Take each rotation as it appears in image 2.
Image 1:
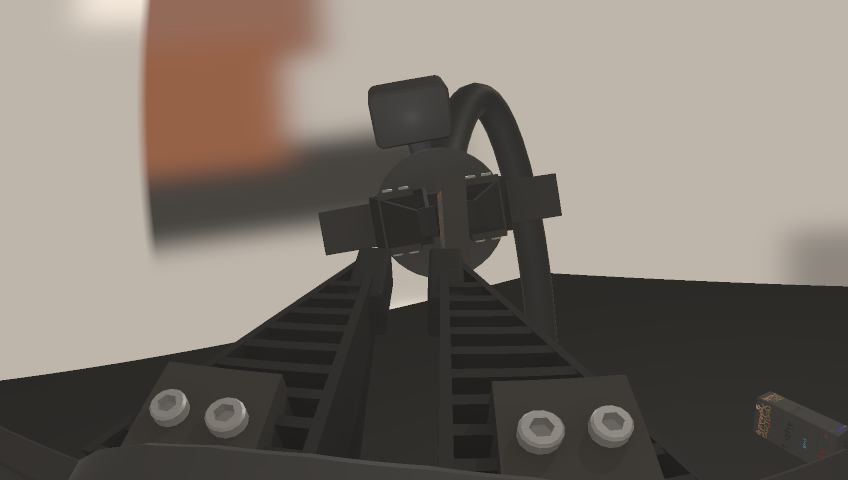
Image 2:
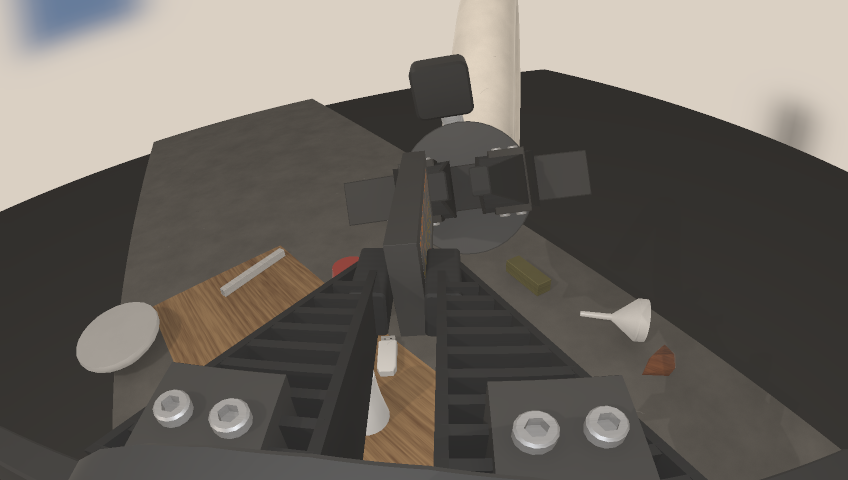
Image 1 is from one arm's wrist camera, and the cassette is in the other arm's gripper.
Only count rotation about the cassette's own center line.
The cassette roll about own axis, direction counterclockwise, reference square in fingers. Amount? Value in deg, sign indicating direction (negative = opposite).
6
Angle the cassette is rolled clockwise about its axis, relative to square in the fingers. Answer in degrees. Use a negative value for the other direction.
-6
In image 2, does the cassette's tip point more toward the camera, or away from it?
Away
